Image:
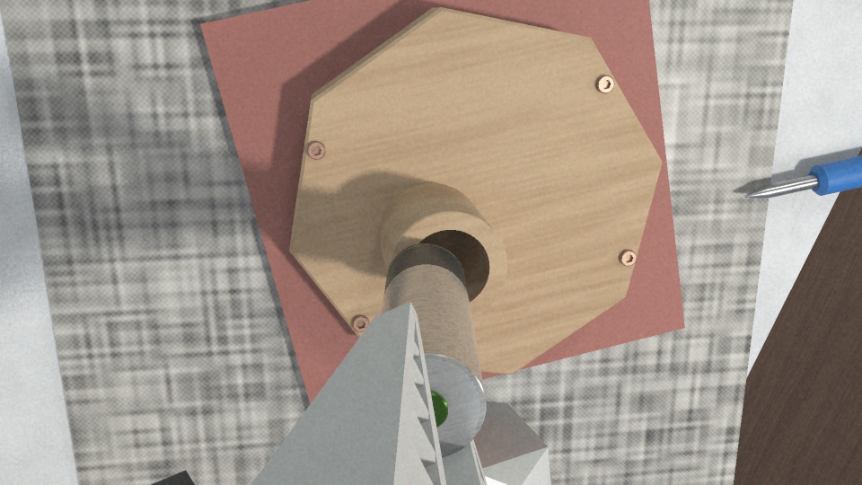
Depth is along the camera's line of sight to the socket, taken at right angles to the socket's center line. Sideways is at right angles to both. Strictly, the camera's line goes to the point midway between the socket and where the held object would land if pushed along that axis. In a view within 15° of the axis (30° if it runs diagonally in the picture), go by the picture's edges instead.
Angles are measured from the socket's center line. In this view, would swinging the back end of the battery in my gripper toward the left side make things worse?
Yes
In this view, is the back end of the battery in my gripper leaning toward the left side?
Yes
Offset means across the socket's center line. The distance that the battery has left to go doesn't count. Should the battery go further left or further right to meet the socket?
right
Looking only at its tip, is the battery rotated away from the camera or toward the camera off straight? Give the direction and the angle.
Away from the camera, 3°
